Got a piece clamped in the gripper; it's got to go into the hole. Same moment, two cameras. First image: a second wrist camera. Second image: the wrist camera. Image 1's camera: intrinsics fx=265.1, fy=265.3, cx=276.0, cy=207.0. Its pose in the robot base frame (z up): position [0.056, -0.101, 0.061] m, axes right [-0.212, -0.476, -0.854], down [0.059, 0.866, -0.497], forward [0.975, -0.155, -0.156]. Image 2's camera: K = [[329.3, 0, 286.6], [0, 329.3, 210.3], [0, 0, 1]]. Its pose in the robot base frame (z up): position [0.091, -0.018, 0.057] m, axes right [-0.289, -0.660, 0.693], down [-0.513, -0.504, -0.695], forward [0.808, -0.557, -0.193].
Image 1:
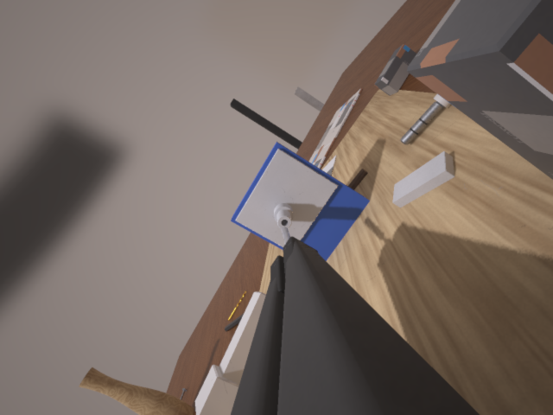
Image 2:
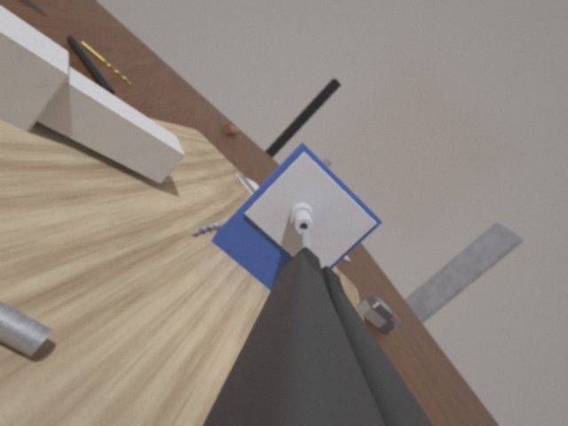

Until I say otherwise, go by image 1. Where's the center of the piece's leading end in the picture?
(284, 229)
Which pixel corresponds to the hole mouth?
(284, 222)
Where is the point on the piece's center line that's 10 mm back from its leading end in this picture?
(286, 236)
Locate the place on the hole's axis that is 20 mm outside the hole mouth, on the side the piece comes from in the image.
(286, 234)
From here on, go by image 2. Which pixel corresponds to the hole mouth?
(303, 226)
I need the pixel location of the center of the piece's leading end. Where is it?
(305, 233)
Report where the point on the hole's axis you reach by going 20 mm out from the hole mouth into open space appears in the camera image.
(306, 241)
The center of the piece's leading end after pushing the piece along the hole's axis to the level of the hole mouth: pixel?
(303, 225)
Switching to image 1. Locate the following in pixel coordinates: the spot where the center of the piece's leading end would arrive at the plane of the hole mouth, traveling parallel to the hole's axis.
(283, 222)
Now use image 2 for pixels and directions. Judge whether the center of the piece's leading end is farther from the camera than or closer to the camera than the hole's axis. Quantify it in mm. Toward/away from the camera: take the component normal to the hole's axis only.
0.5 mm closer
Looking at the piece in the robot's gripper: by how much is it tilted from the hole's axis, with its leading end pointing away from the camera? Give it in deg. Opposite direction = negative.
-4
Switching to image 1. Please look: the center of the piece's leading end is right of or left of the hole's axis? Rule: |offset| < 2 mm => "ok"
ok
